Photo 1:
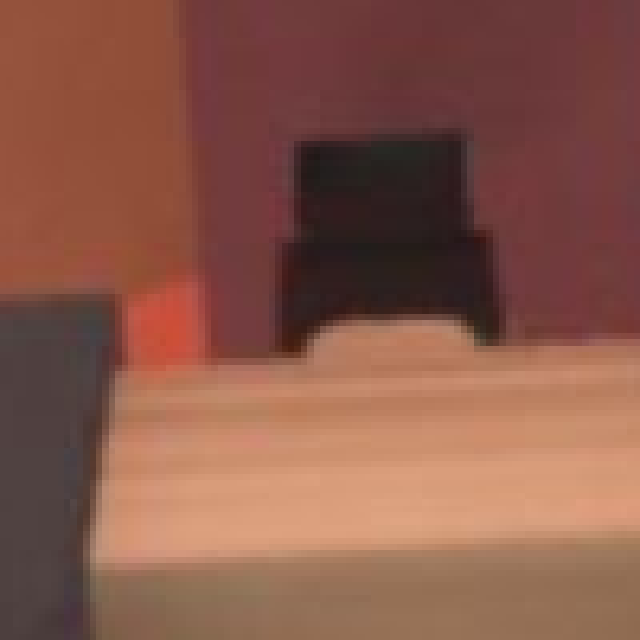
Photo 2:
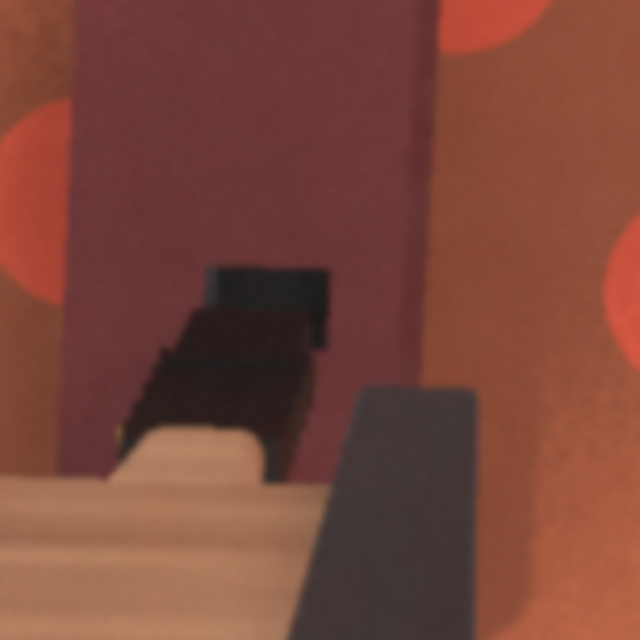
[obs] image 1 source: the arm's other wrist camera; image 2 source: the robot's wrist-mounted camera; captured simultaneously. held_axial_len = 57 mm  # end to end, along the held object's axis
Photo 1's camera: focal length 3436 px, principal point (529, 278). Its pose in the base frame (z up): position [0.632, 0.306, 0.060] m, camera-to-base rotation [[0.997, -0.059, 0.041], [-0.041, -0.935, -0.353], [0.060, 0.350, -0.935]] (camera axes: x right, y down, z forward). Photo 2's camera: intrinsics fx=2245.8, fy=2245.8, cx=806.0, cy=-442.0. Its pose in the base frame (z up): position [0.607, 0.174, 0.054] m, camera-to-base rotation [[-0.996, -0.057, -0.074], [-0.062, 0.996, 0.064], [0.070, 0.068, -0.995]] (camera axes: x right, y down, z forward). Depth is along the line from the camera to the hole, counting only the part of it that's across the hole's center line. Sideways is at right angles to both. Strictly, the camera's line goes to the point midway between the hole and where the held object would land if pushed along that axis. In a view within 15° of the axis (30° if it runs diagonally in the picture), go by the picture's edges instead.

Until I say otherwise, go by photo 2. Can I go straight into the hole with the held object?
Yes. It's lined up and straight, so push it straight in.

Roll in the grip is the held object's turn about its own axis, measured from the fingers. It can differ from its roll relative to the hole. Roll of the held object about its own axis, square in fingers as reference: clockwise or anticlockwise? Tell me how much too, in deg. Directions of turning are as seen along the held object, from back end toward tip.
0 degrees
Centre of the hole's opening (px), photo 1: (382, 192)
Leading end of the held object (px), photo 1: (385, 233)
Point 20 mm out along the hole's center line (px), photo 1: (390, 325)
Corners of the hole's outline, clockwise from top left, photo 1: (290, 140), (468, 130), (473, 243), (297, 253)
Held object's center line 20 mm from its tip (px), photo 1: (393, 377)
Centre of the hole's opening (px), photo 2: (266, 308)
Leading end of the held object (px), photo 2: (251, 344)
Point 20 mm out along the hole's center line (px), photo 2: (216, 425)
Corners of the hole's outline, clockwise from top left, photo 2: (205, 264), (331, 268), (327, 351), (201, 347)
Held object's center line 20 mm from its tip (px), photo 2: (197, 472)
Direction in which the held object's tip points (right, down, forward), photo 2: [-0.07, -0.07, 1.00]
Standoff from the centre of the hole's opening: 6.7 mm
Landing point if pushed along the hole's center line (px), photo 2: (266, 308)
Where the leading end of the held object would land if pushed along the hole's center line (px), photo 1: (382, 192)
